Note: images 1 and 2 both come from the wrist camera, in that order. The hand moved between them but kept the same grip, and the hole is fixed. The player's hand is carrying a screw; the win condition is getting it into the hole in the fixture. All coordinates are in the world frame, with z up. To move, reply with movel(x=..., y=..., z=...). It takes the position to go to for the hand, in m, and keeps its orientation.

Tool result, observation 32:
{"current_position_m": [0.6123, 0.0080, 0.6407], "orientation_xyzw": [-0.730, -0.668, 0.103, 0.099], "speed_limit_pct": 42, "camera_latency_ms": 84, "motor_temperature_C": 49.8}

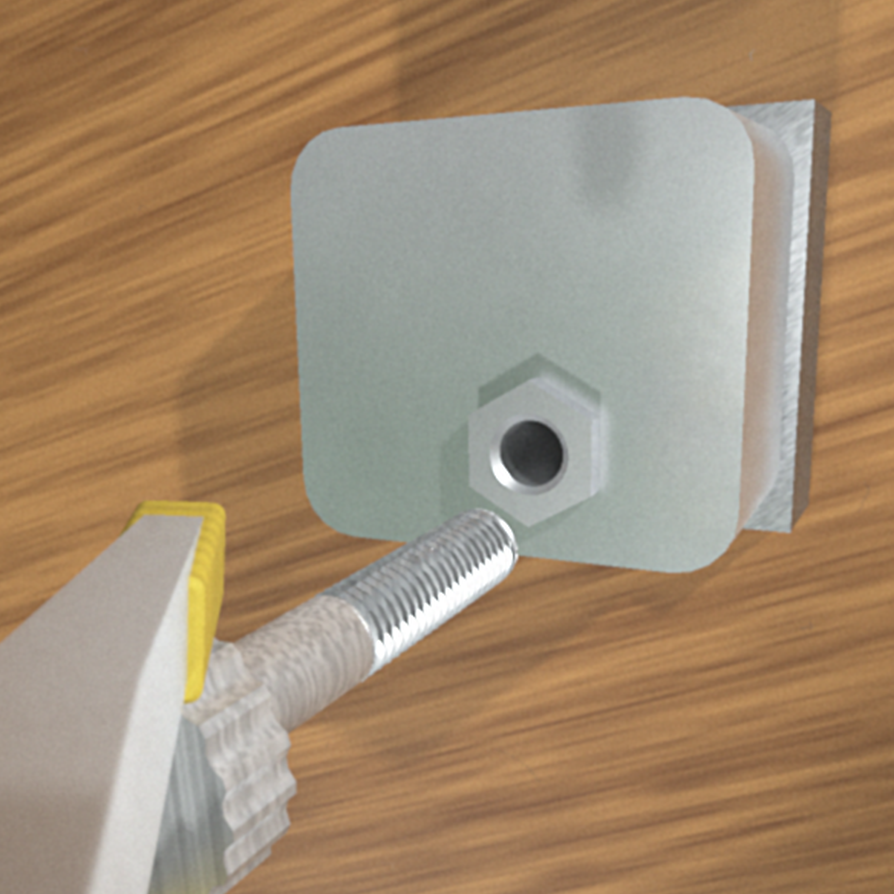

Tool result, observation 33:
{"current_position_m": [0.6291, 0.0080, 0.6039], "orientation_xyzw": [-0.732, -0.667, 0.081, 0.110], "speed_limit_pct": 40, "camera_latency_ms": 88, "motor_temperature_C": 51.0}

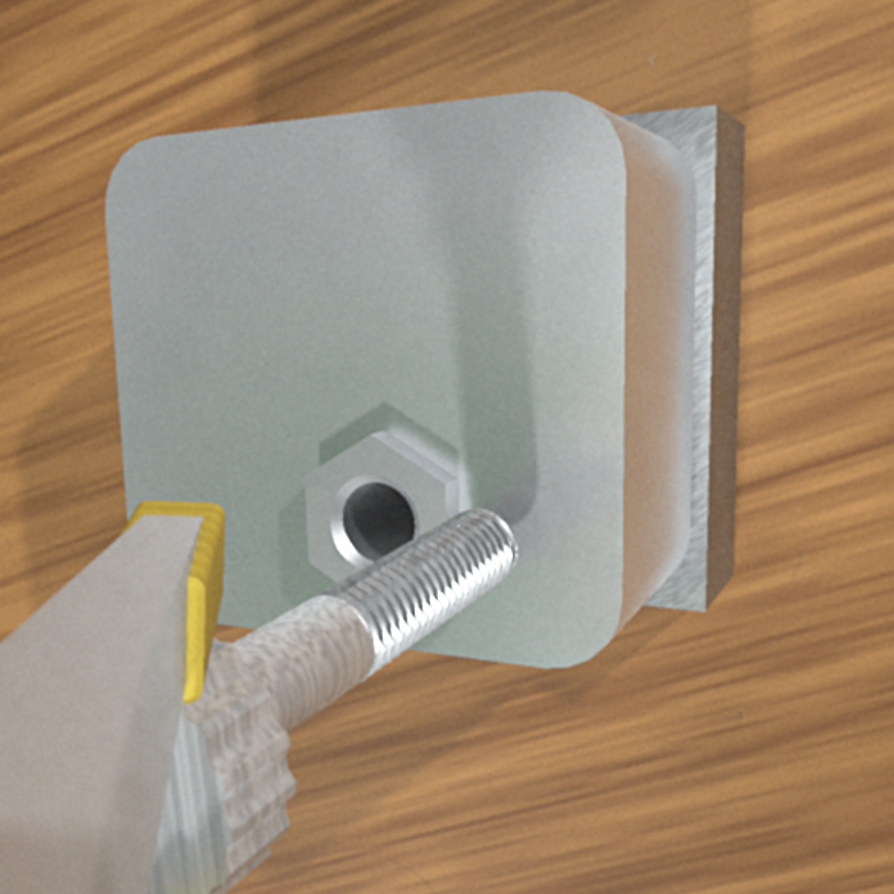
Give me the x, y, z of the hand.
[0.6291, 0.0080, 0.6039]
